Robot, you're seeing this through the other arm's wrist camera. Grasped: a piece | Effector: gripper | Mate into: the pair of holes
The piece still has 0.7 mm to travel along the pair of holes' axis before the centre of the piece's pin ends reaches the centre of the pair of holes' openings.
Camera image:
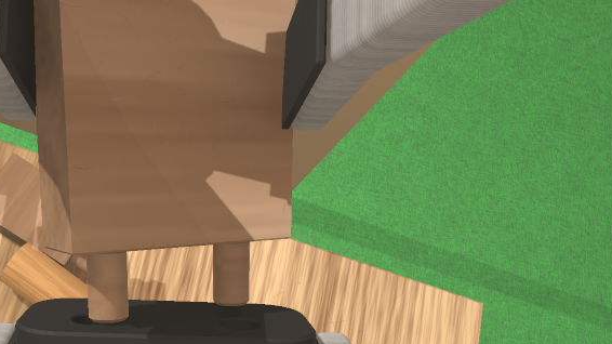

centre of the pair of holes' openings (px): [167, 321]
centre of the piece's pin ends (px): [173, 310]
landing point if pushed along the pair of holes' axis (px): [173, 314]
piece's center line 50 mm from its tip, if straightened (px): [183, 18]
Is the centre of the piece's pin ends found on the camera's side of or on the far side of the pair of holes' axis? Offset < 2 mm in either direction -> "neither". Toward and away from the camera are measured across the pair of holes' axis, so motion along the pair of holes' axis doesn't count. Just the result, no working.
far side
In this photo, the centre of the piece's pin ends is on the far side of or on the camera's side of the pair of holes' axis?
far side
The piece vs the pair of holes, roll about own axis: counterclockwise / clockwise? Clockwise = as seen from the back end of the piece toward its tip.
counterclockwise
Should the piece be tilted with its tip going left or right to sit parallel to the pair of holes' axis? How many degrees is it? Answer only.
left, 3 degrees
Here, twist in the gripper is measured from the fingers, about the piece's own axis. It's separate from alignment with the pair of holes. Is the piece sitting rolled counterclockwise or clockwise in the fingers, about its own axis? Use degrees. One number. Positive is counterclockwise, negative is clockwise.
29
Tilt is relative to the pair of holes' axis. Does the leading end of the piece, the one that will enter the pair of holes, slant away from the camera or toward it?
toward
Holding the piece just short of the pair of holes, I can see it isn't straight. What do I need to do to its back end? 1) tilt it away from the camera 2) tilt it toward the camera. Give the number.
2
